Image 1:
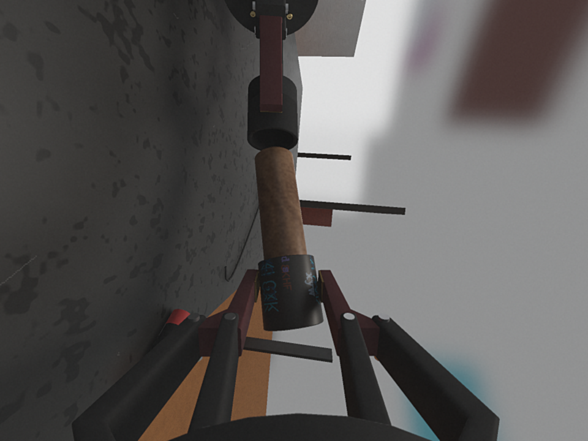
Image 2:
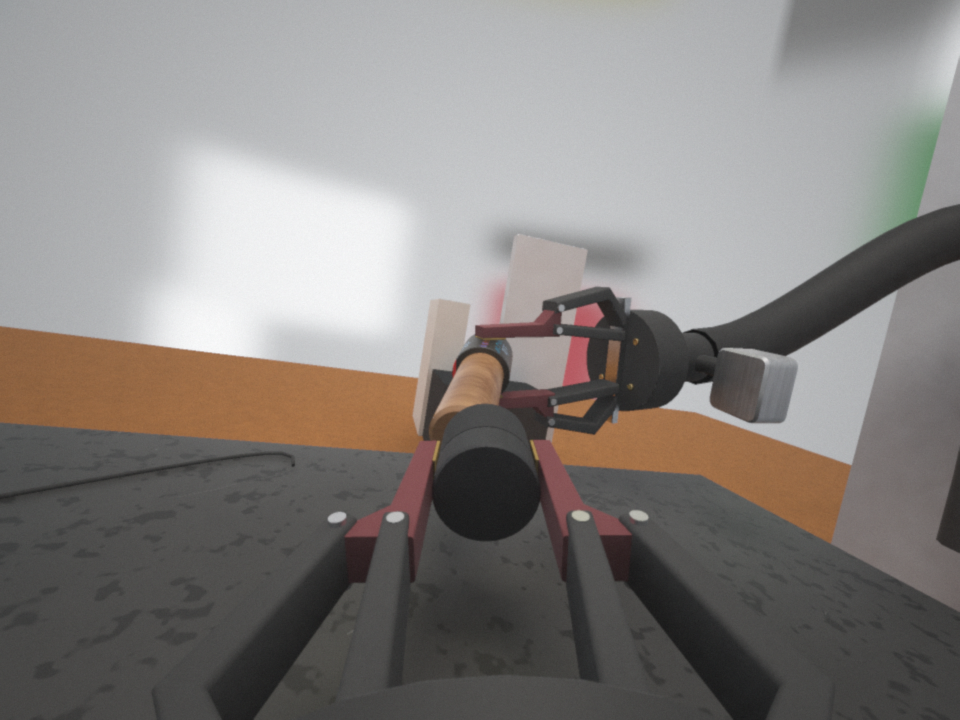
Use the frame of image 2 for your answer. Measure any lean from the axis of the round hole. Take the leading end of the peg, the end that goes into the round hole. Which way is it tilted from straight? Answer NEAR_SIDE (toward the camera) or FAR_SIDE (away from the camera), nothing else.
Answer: FAR_SIDE
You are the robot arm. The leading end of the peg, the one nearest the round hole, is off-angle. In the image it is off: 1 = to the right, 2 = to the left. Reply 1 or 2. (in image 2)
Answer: 2
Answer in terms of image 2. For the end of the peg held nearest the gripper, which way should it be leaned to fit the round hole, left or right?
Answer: left
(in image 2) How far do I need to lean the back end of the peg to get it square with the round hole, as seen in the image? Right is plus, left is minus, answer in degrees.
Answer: -7°
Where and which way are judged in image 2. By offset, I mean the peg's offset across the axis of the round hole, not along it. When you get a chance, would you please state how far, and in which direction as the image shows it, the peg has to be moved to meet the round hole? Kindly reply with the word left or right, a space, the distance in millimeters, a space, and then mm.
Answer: right 11.0 mm
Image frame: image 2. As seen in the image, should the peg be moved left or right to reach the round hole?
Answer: Right
